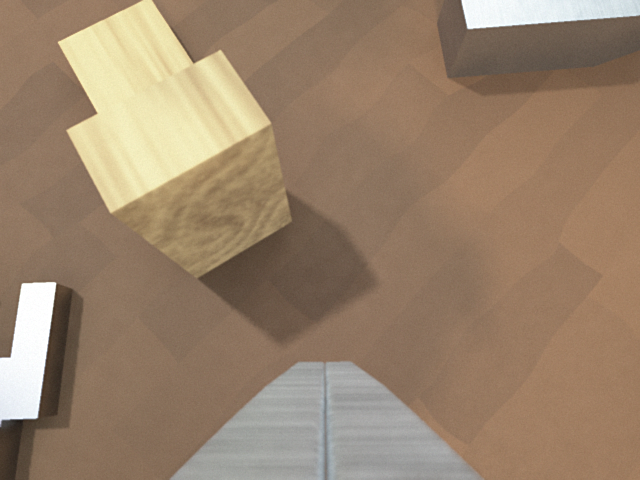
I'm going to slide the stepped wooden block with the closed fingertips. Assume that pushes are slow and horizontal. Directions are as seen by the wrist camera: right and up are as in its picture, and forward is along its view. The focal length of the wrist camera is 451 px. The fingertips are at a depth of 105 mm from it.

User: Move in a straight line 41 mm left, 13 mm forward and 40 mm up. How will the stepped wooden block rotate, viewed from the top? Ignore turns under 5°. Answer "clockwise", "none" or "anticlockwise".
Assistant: clockwise

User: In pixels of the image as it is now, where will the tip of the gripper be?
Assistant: (164, 211)

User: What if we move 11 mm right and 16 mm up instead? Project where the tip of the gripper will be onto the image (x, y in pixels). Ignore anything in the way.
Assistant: (371, 312)

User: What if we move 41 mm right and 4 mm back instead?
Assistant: (508, 385)
